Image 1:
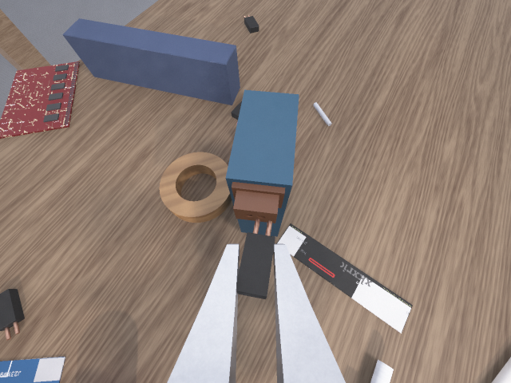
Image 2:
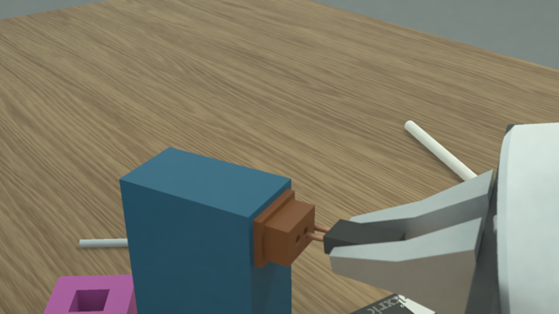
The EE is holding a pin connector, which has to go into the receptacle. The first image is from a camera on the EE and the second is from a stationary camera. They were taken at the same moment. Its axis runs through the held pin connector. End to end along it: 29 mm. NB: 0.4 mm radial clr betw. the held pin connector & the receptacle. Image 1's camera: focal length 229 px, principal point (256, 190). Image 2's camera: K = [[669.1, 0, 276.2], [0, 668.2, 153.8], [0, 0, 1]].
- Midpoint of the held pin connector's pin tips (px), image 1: (263, 220)
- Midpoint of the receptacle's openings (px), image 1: (255, 216)
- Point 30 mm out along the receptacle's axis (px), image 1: (244, 294)
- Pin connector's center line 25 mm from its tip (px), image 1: (252, 283)
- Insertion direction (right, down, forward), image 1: [0.13, -0.90, 0.42]
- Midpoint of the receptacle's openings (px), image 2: (302, 235)
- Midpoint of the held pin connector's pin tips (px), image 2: (311, 231)
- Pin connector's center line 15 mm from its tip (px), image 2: (354, 240)
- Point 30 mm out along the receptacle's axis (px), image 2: (394, 263)
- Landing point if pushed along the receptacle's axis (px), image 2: (307, 230)
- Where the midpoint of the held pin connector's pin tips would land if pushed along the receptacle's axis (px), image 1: (264, 217)

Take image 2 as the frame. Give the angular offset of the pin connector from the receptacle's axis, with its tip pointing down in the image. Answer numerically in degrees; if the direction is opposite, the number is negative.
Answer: 4

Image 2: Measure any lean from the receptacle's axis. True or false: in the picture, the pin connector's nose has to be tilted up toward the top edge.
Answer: True

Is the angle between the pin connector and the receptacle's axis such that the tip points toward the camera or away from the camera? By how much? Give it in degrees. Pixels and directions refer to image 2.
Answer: Away, 6°

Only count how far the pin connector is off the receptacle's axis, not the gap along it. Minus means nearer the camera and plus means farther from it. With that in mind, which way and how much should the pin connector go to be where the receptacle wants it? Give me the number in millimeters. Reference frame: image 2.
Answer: -3 mm
